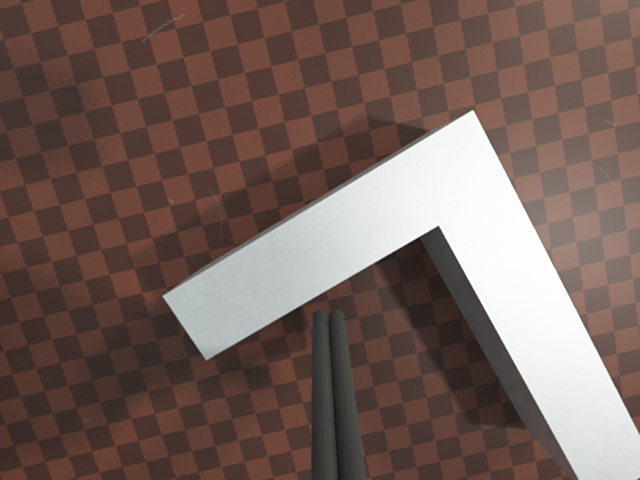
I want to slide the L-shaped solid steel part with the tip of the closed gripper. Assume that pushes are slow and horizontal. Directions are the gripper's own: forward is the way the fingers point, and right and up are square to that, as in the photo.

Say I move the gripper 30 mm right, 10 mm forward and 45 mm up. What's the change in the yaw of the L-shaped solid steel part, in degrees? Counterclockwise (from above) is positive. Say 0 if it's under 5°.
-21

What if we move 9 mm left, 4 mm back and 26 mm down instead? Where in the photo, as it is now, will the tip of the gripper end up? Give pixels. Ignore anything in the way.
(298, 420)

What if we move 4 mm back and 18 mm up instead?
(329, 295)
